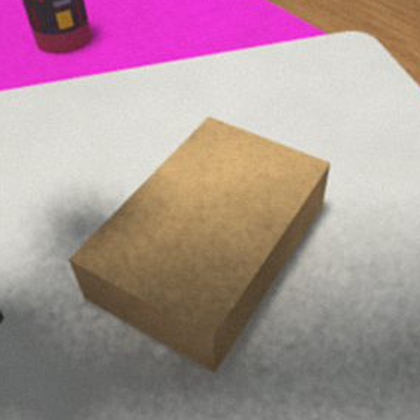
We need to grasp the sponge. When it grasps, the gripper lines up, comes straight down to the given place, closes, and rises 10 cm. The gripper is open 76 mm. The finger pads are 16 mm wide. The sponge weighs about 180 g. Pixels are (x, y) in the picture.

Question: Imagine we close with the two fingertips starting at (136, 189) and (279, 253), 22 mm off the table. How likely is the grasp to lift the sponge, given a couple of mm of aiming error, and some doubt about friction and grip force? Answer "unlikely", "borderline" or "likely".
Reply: borderline
